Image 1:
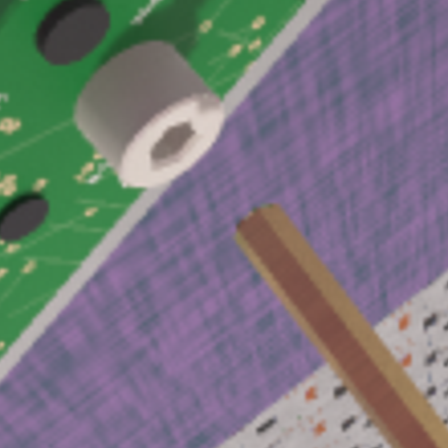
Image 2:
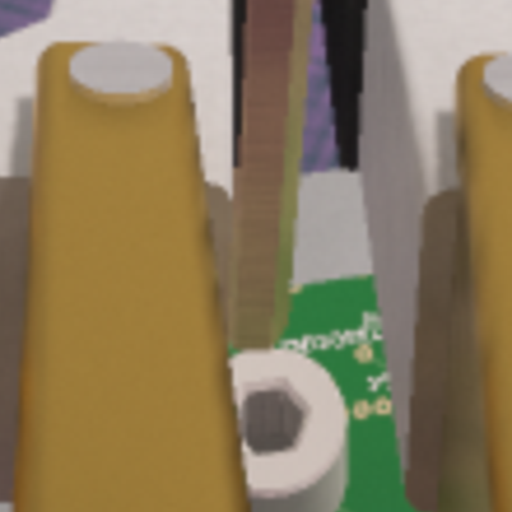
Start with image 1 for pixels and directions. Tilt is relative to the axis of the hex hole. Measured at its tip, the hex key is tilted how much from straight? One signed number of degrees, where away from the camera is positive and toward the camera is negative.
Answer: -5.4°

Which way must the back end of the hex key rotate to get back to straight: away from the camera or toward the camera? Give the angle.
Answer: Toward the camera, 5.4°

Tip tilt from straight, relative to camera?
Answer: 5.4° toward the camera.

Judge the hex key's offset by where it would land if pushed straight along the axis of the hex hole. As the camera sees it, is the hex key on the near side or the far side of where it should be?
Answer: the far side

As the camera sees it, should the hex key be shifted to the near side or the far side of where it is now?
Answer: the near side

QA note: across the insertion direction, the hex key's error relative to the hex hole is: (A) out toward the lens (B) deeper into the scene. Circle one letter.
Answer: B

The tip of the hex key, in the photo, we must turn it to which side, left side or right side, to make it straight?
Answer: left

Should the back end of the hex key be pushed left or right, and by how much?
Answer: Right, 3.7°

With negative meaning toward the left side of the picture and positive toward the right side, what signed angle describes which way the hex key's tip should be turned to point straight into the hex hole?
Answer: -3.7°

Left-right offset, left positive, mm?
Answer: -1.1 mm

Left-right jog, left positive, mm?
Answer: 1.1 mm

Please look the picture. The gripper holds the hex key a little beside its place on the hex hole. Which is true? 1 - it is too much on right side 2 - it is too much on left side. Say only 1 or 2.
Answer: 1
